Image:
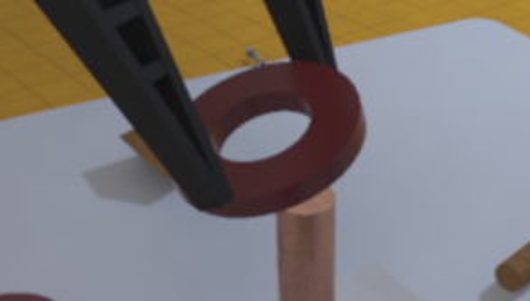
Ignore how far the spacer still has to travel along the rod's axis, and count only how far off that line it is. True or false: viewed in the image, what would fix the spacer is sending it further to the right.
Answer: True
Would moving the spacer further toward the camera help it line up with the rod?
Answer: No
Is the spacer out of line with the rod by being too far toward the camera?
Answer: Yes
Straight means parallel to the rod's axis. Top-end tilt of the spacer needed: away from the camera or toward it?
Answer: The top end needs tilting 11° away from the camera.
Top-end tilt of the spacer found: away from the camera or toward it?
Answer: The top end is tilted 11° toward the camera.
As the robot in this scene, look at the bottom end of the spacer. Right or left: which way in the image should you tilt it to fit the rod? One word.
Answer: left
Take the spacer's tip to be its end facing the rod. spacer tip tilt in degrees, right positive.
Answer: 16
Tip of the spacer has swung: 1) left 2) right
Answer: 2
